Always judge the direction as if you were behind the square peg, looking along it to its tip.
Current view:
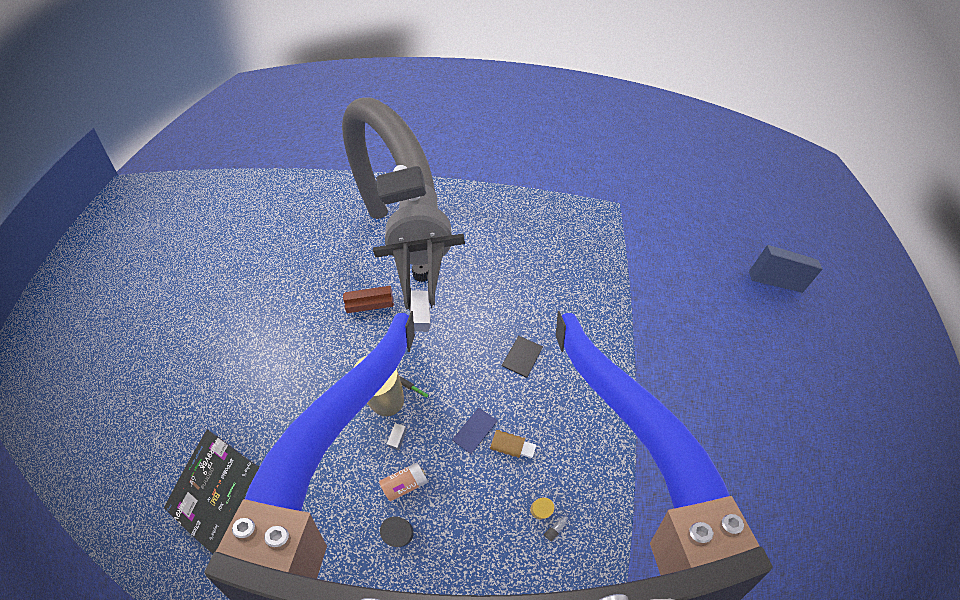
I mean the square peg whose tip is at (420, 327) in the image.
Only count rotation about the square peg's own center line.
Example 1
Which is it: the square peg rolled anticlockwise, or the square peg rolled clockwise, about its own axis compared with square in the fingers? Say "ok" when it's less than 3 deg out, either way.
anticlockwise
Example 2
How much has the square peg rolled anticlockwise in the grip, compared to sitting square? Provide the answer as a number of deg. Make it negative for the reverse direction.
16
